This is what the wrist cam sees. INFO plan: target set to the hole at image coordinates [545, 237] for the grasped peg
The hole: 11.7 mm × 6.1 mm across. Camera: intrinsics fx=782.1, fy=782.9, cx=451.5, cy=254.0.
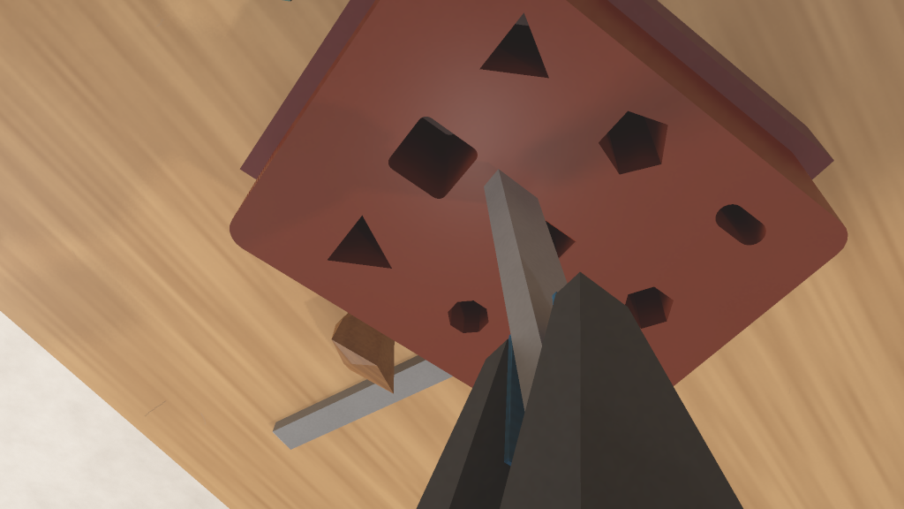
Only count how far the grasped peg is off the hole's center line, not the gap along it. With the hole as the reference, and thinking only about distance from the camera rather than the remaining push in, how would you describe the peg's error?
Closer to the camera than the target
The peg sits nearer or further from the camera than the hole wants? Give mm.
Nearer, 13.0 mm.
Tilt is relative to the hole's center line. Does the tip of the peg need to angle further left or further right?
Further right
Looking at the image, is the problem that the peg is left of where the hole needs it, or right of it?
It's left of it.
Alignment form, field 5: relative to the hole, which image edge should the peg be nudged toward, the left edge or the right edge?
Right edge
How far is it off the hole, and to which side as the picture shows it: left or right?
6.9 mm to the left
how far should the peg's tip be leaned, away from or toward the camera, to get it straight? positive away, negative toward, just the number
-7°
